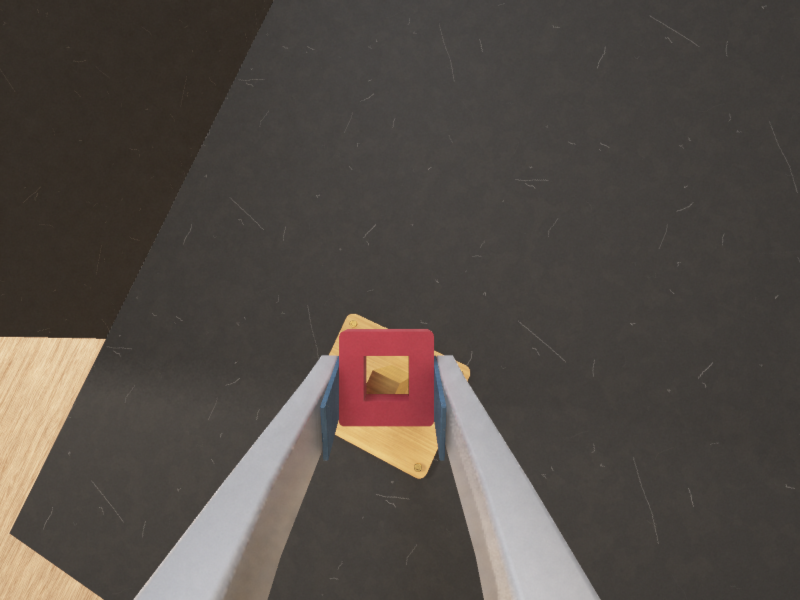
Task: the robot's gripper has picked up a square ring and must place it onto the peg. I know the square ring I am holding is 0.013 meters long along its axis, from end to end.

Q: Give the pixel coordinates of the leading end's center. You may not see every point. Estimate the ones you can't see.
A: (387, 372)

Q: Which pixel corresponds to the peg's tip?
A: (379, 390)

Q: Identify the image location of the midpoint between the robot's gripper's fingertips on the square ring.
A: (387, 377)

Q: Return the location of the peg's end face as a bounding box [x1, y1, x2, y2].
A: [359, 370, 399, 411]

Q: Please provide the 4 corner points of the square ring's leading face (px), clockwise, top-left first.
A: (344, 329), (431, 329), (431, 416), (343, 416)

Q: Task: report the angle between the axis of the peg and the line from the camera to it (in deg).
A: 13 degrees

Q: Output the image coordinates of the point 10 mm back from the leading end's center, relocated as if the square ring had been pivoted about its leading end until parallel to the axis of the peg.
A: (383, 374)

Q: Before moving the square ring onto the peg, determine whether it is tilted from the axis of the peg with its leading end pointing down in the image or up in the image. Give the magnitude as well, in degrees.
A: up, 6 degrees

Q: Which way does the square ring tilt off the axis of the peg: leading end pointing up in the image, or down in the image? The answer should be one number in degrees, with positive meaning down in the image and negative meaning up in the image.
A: -6

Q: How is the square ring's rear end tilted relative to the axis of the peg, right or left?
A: right

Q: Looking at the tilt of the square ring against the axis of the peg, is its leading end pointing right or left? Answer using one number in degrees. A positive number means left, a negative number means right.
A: 8

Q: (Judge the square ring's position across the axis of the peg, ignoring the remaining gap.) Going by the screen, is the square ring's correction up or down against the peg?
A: The correction is down on the screen.

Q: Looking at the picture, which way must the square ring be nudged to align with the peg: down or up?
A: Down

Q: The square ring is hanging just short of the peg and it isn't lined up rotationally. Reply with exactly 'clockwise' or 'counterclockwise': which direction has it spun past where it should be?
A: counterclockwise

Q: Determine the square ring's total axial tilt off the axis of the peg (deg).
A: 10 degrees
